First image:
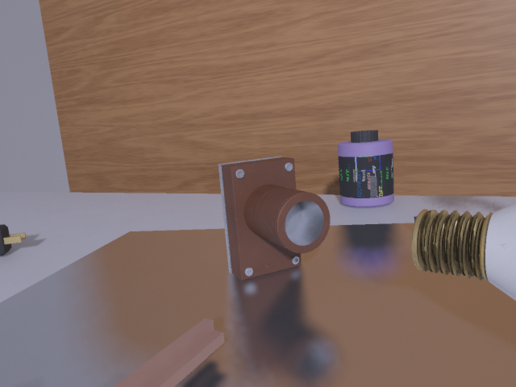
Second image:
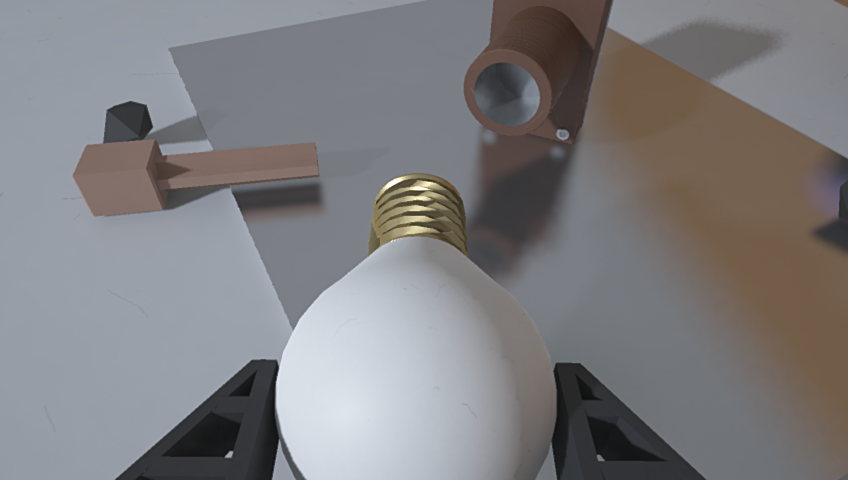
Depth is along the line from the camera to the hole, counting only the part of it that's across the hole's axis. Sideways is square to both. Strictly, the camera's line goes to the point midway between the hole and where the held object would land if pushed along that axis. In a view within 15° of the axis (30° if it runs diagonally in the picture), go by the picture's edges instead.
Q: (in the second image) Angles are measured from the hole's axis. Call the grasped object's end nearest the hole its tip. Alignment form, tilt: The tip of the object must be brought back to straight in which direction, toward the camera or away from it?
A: The tip must be brought back 12° toward the camera.
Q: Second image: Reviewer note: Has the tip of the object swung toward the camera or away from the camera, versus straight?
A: The tip has swung 12° away from the camera.
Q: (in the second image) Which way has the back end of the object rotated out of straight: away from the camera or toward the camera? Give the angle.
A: Toward the camera, 12°
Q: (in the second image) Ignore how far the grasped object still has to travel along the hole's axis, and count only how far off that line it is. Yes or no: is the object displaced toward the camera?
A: Yes
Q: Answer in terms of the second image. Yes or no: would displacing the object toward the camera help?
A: No
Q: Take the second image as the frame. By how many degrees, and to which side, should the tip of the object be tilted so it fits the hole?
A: 22° to the right
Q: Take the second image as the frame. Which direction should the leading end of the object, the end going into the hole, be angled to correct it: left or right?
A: right
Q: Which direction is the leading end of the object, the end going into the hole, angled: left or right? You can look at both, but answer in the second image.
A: left
